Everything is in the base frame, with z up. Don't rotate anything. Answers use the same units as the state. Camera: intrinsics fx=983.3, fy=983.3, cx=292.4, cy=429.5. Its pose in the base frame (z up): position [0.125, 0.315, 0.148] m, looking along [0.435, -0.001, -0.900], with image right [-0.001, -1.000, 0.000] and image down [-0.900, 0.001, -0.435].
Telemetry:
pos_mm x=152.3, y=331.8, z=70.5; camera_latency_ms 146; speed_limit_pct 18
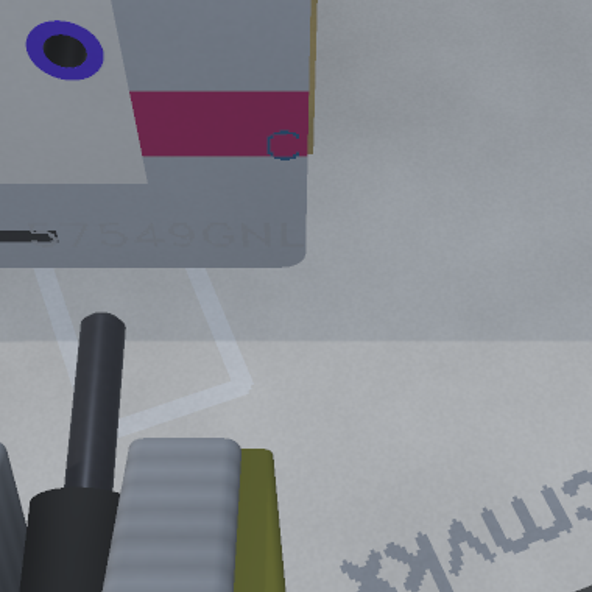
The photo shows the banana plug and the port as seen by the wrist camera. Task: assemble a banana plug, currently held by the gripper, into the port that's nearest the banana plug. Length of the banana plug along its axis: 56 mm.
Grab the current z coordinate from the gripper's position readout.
70.5
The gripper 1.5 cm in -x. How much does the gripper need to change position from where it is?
x=-15.0, y=0.0, z=0.0
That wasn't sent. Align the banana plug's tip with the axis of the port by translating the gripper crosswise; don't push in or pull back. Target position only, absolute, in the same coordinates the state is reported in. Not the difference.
x=152.3, y=338.8, z=69.8
